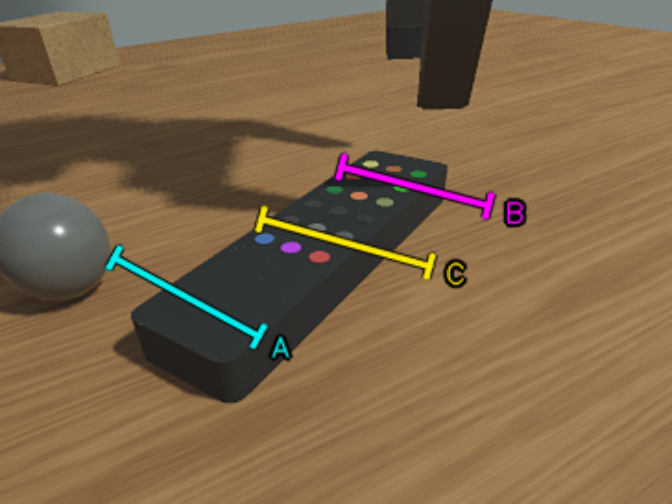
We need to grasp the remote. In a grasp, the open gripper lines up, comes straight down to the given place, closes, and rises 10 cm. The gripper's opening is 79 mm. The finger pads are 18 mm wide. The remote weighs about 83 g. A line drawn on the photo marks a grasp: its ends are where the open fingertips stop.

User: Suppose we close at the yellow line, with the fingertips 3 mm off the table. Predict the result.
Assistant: It's held firmly, and lifts cleanly.
